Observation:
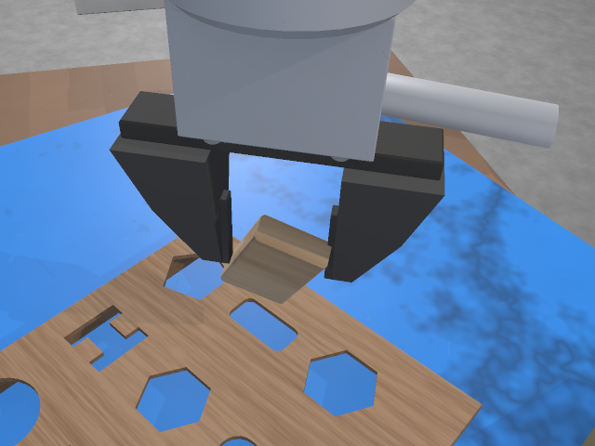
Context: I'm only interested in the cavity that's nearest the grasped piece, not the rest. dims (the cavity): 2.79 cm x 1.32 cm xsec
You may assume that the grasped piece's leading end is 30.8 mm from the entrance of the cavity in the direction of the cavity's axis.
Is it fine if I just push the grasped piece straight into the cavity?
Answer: No. Tilt the grasped piece's back end 19 degrees left and 22 degrees away from the camera, pivoting on its leading end. Roll it 32 degrees clockwise, as seen from its back end. Move the grasped piece 3.0 mm right and 5.8 mm away from the camera. Then slide it straight in.
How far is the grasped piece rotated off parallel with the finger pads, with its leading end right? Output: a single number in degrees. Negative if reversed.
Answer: -23
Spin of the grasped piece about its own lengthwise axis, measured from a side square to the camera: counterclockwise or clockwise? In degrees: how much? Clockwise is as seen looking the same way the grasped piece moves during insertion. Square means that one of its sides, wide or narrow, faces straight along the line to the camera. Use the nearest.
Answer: counterclockwise, 25 degrees
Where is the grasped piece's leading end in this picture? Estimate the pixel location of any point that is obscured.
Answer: [255, 280]
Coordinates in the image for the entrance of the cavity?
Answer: [263, 323]
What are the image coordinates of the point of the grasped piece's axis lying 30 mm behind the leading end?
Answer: [287, 248]
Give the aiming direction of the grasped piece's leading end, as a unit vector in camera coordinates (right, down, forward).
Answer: [-0.38, 0.41, 0.83]
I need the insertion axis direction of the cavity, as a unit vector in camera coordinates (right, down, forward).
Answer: [-0.04, 0.74, 0.67]
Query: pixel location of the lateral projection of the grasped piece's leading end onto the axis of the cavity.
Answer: [264, 268]
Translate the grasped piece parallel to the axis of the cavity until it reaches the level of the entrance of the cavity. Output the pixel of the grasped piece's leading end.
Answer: [255, 335]
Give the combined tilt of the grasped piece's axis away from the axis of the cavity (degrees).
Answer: 29 degrees
